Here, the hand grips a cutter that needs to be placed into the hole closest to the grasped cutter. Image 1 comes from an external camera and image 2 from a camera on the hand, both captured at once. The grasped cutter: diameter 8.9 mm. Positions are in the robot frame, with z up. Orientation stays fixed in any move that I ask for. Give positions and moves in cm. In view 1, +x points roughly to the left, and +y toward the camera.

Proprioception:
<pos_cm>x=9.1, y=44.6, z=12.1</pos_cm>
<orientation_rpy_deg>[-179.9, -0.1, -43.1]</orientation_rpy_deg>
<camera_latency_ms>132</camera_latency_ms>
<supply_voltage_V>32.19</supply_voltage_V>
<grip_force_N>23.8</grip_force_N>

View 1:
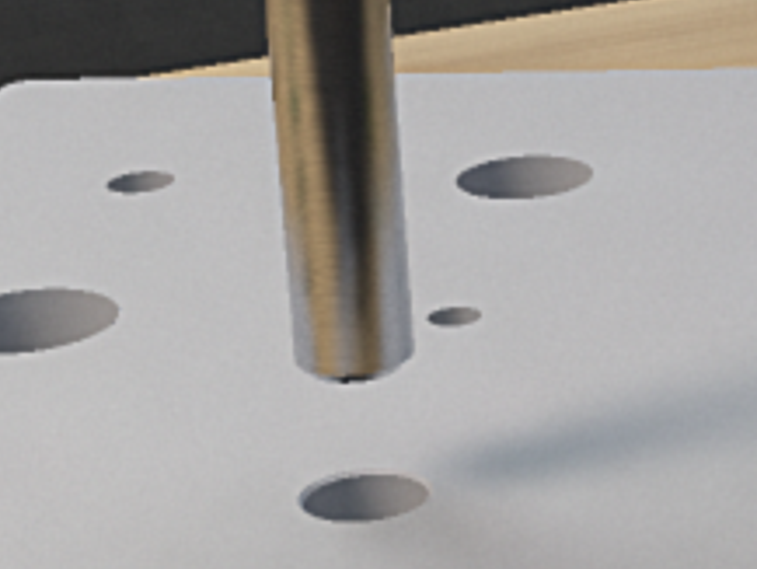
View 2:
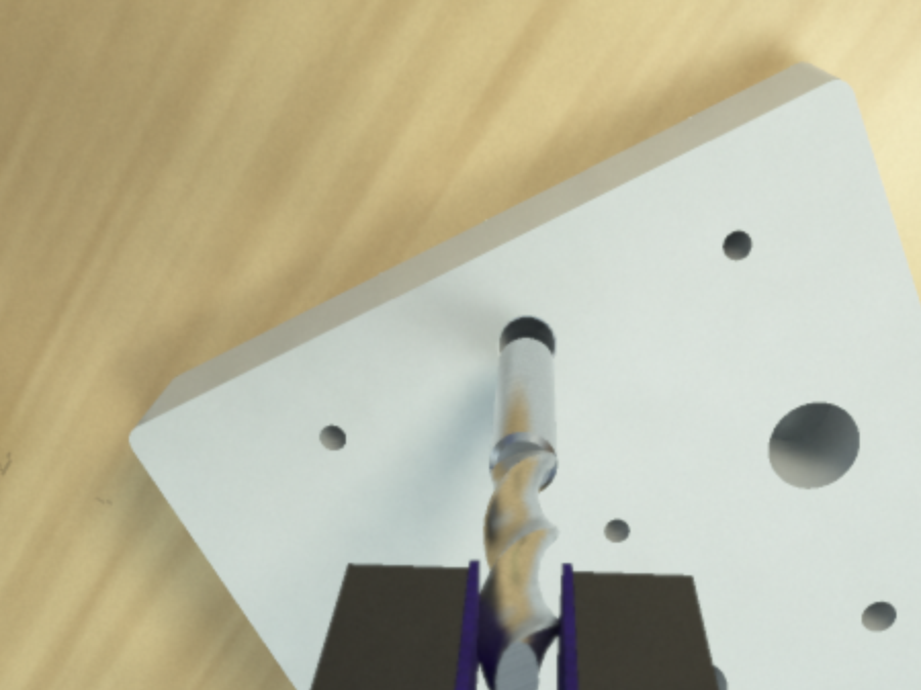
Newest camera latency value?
132 ms
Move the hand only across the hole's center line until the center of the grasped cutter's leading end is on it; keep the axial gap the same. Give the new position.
x=9.1, y=44.6, z=12.1
